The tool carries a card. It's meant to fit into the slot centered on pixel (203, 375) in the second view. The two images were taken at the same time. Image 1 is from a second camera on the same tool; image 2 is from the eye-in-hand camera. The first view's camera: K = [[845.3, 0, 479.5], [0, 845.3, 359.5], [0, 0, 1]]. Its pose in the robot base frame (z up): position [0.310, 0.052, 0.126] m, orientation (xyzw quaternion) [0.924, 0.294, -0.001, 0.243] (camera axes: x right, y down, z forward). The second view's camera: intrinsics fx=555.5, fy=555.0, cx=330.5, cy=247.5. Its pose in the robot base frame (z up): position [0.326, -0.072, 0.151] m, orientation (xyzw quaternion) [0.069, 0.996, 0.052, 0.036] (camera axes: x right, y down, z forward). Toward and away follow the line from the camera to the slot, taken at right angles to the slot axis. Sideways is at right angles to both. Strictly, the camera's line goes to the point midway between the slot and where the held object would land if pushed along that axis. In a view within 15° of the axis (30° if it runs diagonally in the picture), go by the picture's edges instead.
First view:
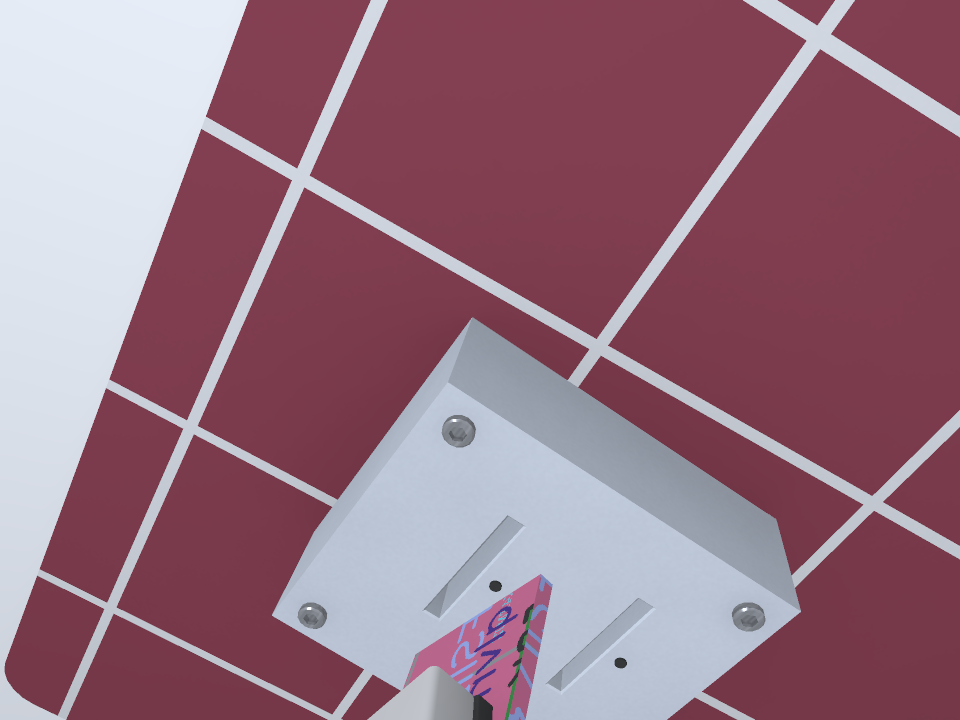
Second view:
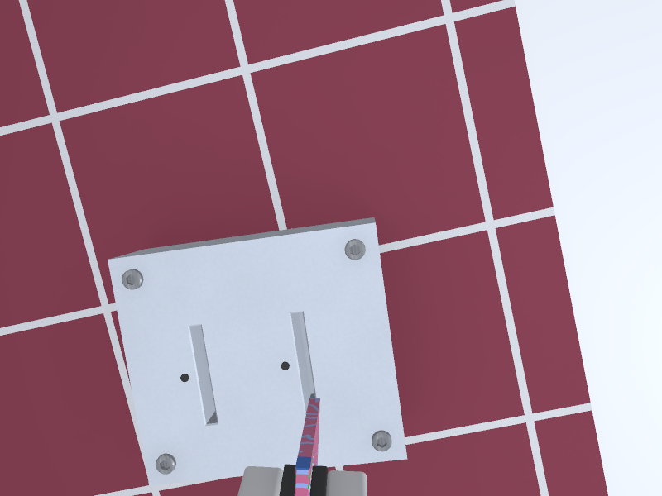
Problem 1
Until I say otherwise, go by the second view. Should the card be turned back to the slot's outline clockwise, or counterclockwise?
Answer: counterclockwise
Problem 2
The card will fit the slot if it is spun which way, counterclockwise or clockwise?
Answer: counterclockwise
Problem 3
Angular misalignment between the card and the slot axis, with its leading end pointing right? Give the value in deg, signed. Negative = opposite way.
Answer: -0.4
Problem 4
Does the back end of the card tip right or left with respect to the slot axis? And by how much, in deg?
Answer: 0.4 degrees right
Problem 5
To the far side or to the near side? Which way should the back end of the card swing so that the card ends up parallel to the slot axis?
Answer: Far side
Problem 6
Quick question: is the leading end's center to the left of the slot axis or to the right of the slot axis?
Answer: Right
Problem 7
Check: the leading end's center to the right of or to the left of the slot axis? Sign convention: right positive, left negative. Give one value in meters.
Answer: 0.030
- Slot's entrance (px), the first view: (598, 648)
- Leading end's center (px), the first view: (481, 620)
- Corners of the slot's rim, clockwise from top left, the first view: (547, 684), (638, 599), (653, 609), (560, 692)
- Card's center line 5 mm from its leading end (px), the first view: (472, 649)
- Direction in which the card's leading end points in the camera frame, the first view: [0.21, -0.46, 0.86]
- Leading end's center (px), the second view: (312, 456)
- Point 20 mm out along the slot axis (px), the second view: (174, 407)
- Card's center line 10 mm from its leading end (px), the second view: (309, 479)
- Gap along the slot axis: 0.022 m
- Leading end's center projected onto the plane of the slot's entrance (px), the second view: (321, 411)
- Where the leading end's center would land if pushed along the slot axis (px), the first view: (502, 513)
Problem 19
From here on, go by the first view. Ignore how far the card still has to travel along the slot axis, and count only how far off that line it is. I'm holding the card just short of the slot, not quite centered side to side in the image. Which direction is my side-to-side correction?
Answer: Rightward.
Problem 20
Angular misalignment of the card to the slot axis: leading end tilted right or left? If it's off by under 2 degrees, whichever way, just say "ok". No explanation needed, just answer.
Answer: Right
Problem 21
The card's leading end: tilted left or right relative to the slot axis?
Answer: Right
